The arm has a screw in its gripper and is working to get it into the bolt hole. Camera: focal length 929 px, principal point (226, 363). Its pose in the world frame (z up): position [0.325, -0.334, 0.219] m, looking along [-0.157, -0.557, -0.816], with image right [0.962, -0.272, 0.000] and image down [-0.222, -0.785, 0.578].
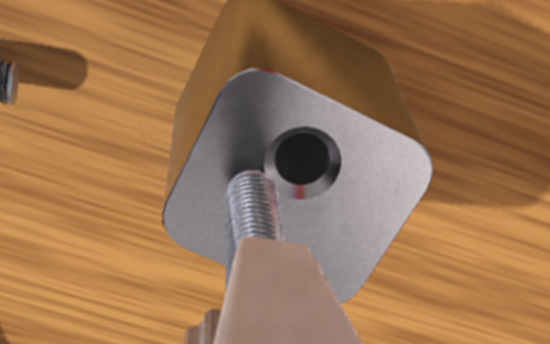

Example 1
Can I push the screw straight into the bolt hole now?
No. Move the screw 10.0 mm right and 2.9 mm to the near side. Then slide it straight in.
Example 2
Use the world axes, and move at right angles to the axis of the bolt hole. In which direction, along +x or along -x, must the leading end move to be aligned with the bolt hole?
+x
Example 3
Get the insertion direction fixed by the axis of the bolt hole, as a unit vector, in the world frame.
[0.00, 0.00, -1.00]
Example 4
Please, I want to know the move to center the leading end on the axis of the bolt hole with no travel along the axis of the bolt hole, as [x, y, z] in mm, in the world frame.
[10.3, 1.4, 0.0]
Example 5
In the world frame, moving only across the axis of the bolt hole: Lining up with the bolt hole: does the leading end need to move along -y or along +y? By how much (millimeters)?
+y, 1.4 mm
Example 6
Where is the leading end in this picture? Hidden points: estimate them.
(251, 193)
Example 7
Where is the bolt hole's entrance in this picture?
(302, 163)
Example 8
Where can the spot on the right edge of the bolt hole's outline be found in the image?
(330, 160)
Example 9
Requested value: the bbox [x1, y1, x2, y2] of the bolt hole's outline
[275, 137, 330, 189]
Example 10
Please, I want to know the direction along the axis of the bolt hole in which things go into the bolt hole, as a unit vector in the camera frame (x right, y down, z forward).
[0.00, -0.58, 0.82]
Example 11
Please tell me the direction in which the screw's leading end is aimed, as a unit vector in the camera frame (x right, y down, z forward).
[0.00, -0.58, 0.82]
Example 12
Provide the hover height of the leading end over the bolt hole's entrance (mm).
4.2 mm
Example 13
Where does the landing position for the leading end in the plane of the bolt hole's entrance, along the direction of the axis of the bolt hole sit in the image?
(251, 184)
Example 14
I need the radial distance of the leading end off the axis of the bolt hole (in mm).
10.4 mm
